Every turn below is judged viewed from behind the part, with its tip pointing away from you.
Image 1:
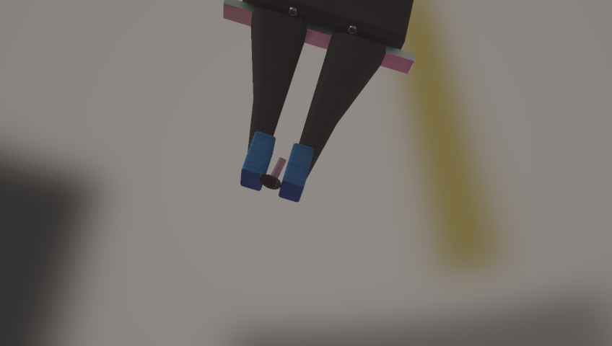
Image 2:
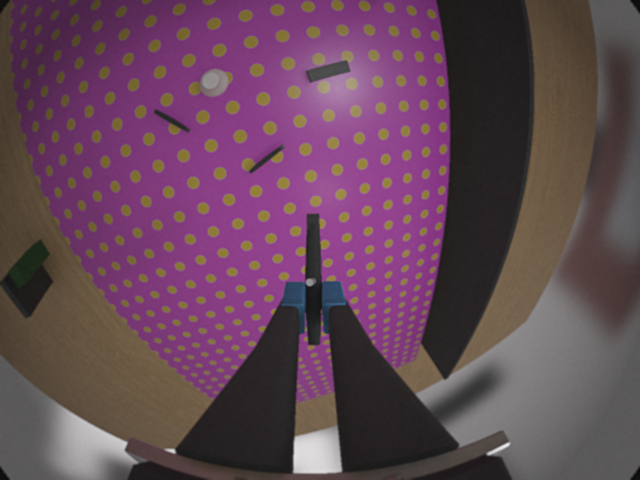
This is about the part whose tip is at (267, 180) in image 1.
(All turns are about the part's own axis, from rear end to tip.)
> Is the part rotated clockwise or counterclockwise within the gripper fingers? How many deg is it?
Counterclockwise, 9.5 degrees
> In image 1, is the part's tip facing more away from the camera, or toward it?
Toward
